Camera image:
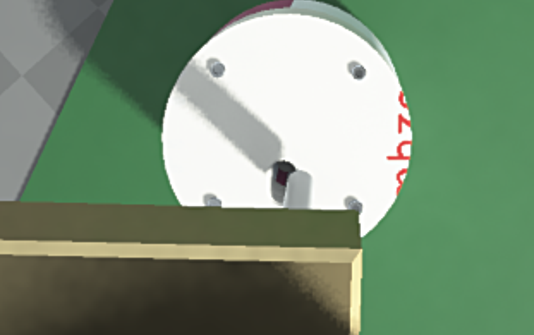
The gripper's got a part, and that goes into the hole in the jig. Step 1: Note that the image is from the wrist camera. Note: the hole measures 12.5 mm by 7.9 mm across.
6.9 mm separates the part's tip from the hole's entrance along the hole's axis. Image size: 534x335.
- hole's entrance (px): (282, 182)
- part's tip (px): (300, 191)
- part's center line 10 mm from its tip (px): (298, 205)
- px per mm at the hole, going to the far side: 3.5
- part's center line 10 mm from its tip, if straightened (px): (298, 205)
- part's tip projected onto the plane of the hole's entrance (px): (301, 182)
